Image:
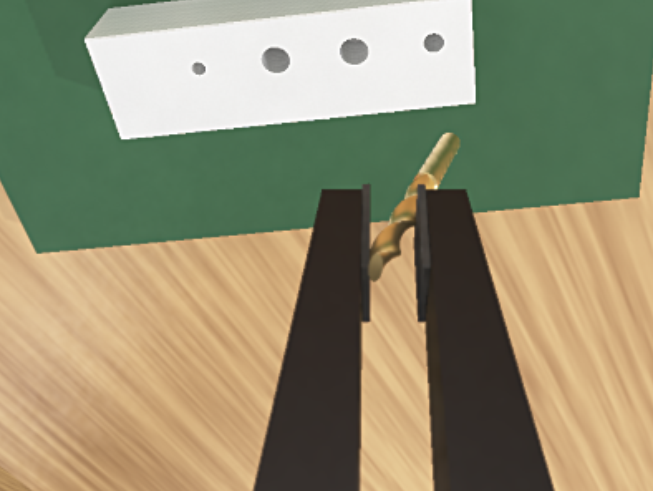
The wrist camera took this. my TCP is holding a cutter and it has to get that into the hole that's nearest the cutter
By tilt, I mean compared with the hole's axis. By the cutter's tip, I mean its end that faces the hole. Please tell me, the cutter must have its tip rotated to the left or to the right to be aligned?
To the left.
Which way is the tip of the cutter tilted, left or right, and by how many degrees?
Right, 12.3 degrees
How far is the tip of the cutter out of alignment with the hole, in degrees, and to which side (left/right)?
12.3 degrees, right
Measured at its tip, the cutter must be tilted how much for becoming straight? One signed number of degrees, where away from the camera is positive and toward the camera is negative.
-18.2°
